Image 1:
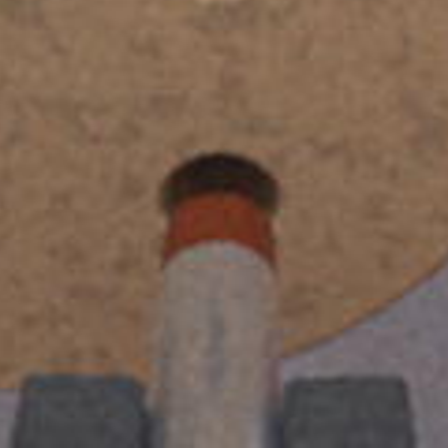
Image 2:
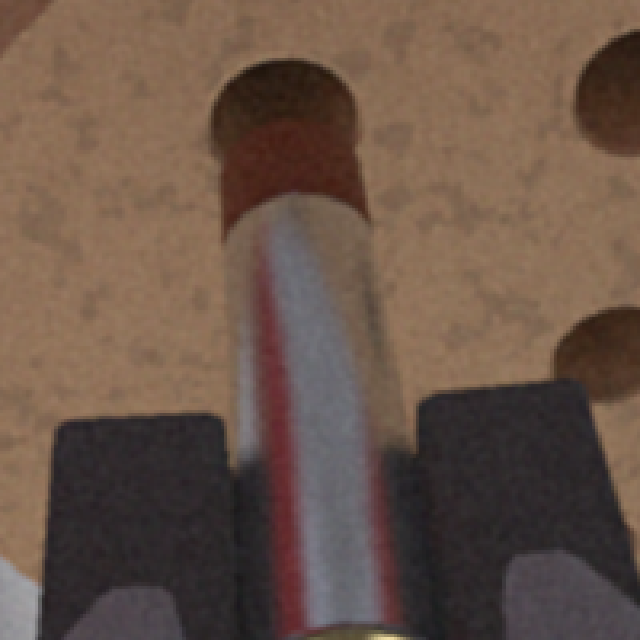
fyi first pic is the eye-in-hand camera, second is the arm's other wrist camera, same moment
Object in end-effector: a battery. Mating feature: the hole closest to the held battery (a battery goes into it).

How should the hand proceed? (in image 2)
It's lined up and straight, so push it straight in.

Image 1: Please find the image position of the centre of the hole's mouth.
(219, 205)

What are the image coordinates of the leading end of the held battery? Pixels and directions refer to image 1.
(219, 237)

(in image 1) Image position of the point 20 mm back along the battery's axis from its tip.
(216, 357)

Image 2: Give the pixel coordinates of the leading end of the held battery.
(290, 175)

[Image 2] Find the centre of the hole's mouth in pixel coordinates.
(284, 124)

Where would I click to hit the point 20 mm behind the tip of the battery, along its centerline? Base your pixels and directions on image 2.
(311, 364)

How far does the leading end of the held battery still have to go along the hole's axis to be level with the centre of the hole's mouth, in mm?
6.5 mm

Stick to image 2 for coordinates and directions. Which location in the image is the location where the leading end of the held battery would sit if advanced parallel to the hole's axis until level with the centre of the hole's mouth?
(284, 125)

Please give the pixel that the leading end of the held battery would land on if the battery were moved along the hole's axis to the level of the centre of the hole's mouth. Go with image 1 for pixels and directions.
(220, 204)
